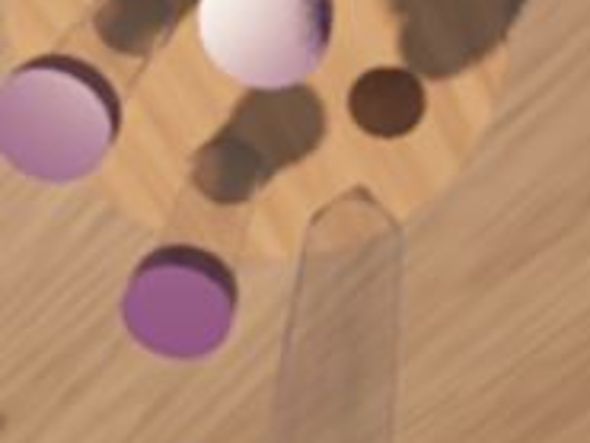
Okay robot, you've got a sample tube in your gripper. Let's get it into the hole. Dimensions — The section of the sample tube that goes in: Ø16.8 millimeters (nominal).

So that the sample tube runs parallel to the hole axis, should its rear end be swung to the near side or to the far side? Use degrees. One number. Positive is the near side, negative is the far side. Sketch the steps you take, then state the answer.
If it were straight, the sample tube would be seen about 29° from end-on
It's seen about 33° from end-on
Its rear end leans 33 - 29 = 4° to the far side, so its tip points to the near side
Answer: 4
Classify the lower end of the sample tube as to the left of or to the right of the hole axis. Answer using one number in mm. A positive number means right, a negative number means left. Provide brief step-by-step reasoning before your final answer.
Tip at (359, 193), hole at (387, 102)
Gap along the axis ≈ 42.3 mm
Pushed straight in, it lands at (368, 100)
Its miss has a component of 18.7 px left
Scale that way ≈ 4.62 px/mm
Offset = 18.7 / 4.62 = 4.0 mm
Answer: -4.0
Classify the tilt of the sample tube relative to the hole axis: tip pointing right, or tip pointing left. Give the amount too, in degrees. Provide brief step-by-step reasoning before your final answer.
Tip at (359, 193)
50 mm back along its center line: (335, 390)
If it were straight, that would be at (342, 369)
The difference has a component of 6.5 px left
At about 7.33 px/mm, that's 6.5 / 7.33 = 0.9 mm
Its rear end leans asin(0.9 / 50) = 1° that way, so its tip points right
Answer: Right, 1 deg
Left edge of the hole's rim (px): (346, 99)
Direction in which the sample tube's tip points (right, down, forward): [0.07, -0.52, 0.85]
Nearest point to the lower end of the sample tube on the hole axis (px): (382, 196)
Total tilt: 4 deg
